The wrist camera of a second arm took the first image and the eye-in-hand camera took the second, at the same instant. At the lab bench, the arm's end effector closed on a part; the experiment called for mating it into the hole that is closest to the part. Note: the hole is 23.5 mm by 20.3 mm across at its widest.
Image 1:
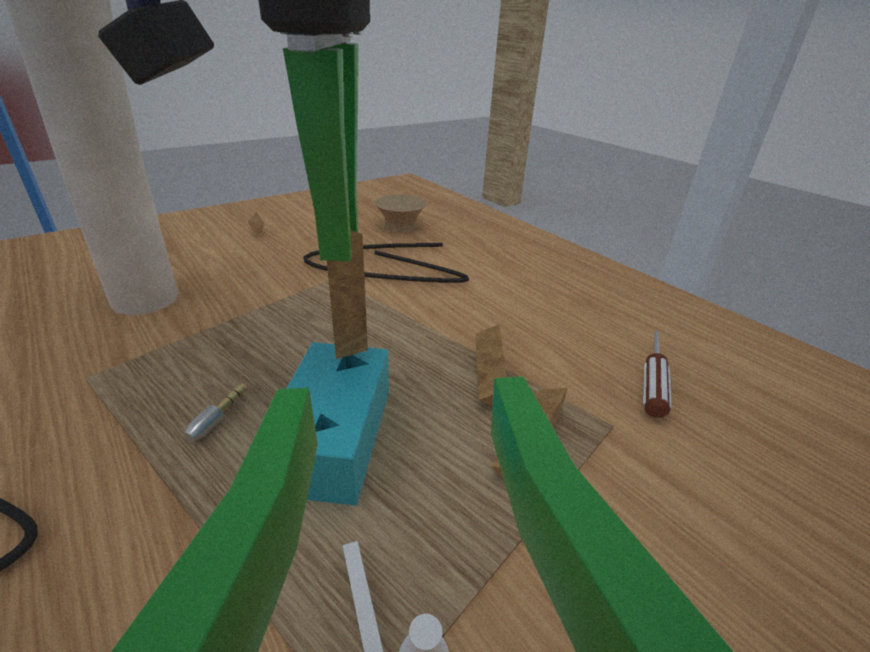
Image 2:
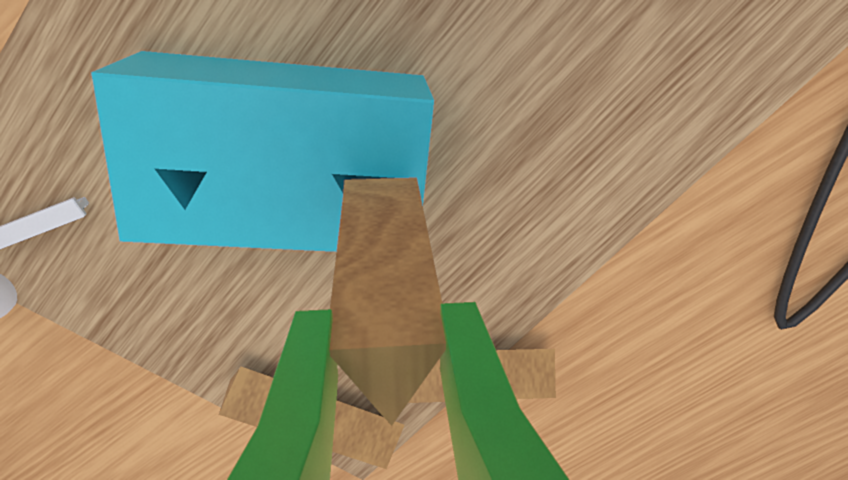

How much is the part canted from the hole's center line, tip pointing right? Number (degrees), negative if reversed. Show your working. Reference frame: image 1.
Tip at x=348, y=349
50 mm back along its center line: x=343, y=285
If it were straight, that would be at x=343, y=285
The difference has a component of 0.0 px left
At about 1.62 px/mm, that's 0.0 / 1.62 = 0.0 mm
Its tail end leans asin(0.0 / 50) = 0° that way
So: 0
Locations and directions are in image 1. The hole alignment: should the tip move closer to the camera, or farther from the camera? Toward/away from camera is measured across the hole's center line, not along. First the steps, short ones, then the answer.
Image 1: tip at x=348, y=349, hole at x=350, y=362
Image 2: tip at x=381, y=197, hole at x=366, y=194
Let g be the gap along the axis, d the offset away from image 1's camera, and s the offset to the right in image 1
s ≈ -0.5 mm
In image 1 it looks 8.6 mm out along the axis: 0.79 g + 0.61 d = 8.6
In image 2 it looks 5.1 mm across the axis (right is positive): 0.96 d + 0.26 s = 5.1
Solving: g = 6.7 mm, d = 5.4 mm
So: Closer
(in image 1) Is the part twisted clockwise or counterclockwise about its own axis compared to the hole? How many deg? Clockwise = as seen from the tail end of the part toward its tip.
Counterclockwise, 6°
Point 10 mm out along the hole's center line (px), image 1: x=349, y=350
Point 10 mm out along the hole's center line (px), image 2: x=365, y=206
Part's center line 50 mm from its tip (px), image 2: x=385, y=277
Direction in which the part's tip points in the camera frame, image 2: [-0.08, -0.46, 0.88]
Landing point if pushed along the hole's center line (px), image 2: x=381, y=190
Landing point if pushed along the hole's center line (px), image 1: x=349, y=357
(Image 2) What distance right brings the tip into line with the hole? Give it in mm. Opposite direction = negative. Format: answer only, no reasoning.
-5.2
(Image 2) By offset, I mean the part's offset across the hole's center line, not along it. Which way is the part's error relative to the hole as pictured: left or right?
Right
